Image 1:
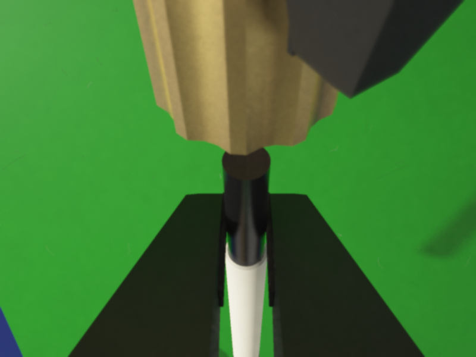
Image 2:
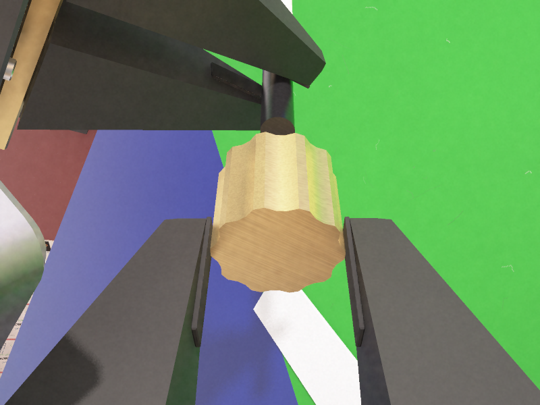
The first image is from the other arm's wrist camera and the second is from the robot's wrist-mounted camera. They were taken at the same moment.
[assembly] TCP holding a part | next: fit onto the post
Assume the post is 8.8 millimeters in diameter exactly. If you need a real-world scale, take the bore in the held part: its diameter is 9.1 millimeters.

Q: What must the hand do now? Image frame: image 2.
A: It's lined up and straight, so slide it straight on.
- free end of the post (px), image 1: [246, 160]
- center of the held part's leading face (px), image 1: [246, 85]
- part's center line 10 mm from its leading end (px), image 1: [246, 24]
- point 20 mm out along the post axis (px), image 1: [246, 71]
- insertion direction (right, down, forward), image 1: [0.00, 0.59, 0.81]
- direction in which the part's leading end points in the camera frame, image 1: [0.00, 0.59, 0.81]
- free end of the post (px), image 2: [277, 131]
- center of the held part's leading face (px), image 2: [277, 178]
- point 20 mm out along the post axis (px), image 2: [277, 185]
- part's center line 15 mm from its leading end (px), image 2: [277, 227]
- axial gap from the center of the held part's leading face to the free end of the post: 0.018 m
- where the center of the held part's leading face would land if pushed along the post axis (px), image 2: [277, 131]
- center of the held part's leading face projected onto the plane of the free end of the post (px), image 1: [246, 160]
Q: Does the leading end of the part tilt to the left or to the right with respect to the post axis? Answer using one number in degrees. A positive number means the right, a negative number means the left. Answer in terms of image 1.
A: 0
